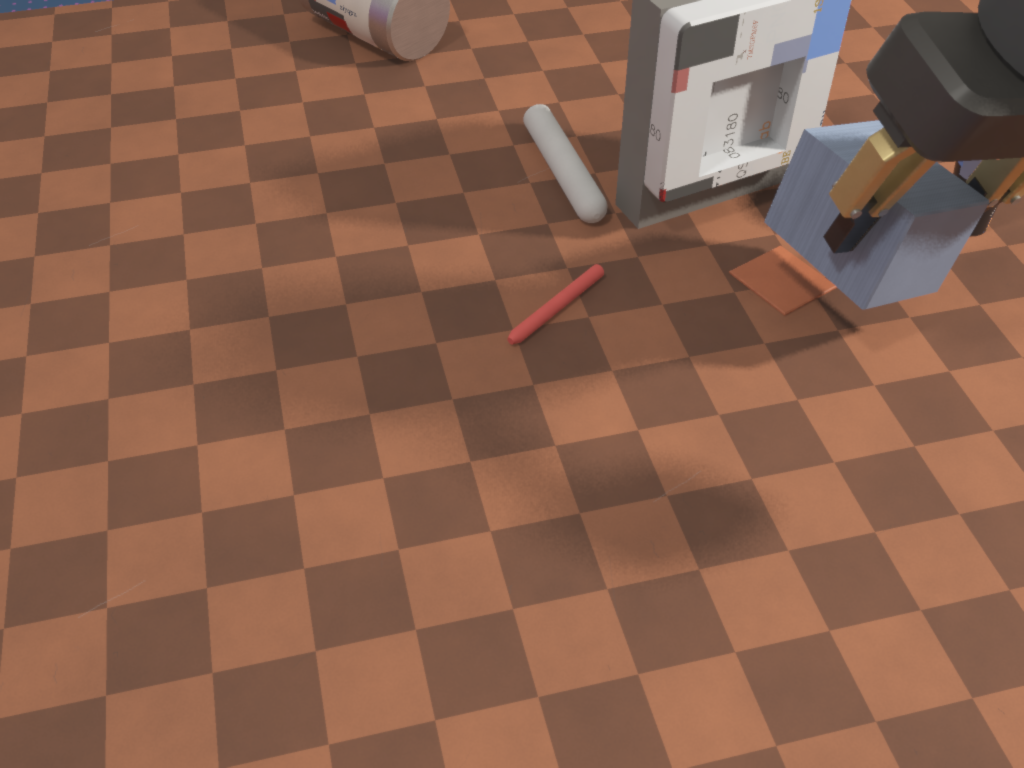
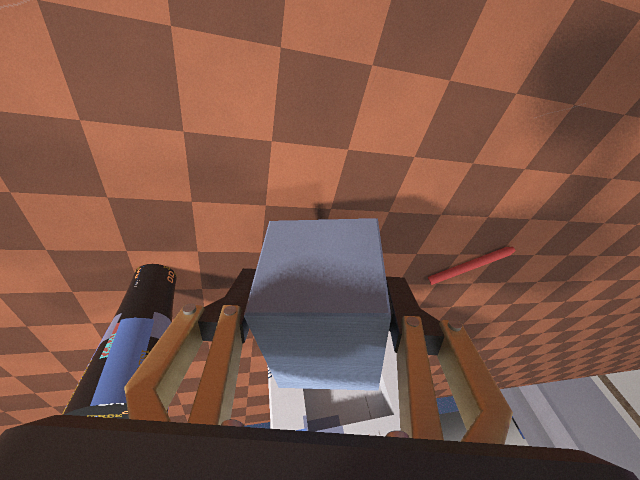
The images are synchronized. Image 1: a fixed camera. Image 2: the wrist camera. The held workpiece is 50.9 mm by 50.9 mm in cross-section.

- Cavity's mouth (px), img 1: (751,118)
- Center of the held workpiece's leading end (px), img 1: (820,170)
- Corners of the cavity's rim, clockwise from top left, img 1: (712,82), (805,56), (785,150), (698,177)
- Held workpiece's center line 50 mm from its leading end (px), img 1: (892,229)
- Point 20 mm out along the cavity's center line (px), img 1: (774,138)
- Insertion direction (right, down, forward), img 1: [-0.44, -0.65, 0.62]
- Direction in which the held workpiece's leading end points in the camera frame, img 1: [-0.50, -0.65, 0.58]
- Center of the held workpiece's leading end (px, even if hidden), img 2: (329,342)
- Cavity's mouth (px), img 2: (342,378)
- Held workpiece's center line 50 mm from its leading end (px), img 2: (323,290)
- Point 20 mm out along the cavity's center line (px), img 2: (343,366)
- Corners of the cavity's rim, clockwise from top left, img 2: (297,346), (369,334), (394,414), (308,432)
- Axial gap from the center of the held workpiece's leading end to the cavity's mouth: 47 mm
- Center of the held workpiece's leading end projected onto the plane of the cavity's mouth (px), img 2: (328,373)
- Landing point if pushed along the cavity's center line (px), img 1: (763,122)
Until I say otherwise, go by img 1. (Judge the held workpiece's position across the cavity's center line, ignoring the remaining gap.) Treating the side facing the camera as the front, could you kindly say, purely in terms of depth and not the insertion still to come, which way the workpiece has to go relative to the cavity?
Toward the front
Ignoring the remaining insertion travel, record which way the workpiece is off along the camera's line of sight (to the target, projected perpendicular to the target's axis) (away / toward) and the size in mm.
Away, 9 mm
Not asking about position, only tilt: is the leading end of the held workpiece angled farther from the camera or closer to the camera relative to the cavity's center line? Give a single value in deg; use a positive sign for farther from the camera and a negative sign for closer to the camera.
-3.9
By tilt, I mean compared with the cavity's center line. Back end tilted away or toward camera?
away
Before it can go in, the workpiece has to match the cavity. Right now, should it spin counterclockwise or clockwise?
counterclockwise
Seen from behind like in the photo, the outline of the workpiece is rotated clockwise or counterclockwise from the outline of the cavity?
clockwise
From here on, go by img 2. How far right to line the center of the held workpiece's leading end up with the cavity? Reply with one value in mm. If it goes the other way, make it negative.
9
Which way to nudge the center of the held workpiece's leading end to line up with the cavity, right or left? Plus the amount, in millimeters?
Right, 9 mm
